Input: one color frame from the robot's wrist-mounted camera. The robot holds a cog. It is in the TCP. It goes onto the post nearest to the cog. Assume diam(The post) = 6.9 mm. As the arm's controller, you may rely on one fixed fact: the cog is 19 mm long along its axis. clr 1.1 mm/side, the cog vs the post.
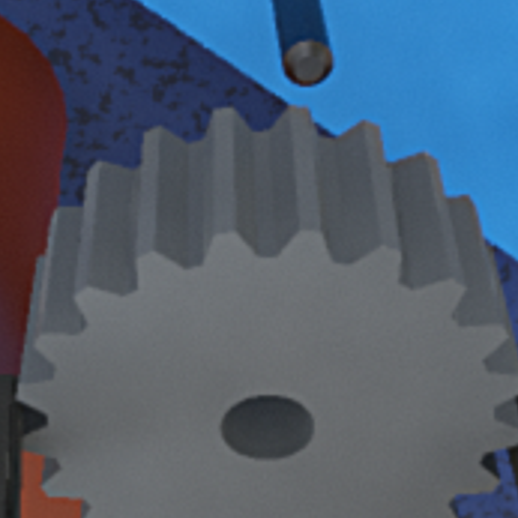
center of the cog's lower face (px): [261, 297]
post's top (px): [309, 69]
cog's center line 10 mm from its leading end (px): [264, 362]
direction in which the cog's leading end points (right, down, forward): [0.05, -0.66, 0.75]
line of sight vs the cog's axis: 41°
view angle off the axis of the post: 30°
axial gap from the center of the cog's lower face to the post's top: 46.1 mm
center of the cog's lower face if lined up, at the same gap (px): [351, 285]
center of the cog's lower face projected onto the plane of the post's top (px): [237, 80]

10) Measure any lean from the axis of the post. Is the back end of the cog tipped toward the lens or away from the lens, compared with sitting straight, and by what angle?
Away from the lens, 2°

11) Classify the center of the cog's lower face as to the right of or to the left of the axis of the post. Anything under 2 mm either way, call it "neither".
left

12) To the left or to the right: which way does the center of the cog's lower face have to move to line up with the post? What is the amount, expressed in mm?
9.5 mm right

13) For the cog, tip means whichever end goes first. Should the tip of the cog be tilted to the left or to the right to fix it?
The tip should be tilted to the left.
